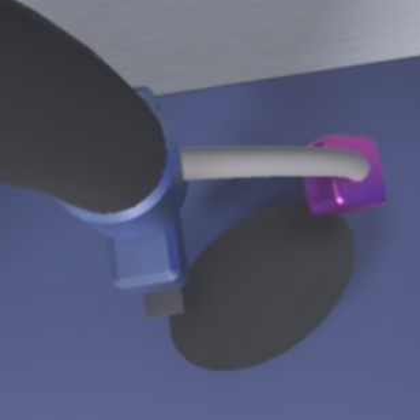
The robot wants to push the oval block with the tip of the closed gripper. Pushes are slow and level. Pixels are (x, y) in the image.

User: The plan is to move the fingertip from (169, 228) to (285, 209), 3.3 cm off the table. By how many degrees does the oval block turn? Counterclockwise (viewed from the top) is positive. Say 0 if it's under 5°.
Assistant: -11

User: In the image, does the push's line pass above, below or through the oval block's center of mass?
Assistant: Above it

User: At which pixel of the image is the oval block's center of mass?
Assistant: (262, 286)
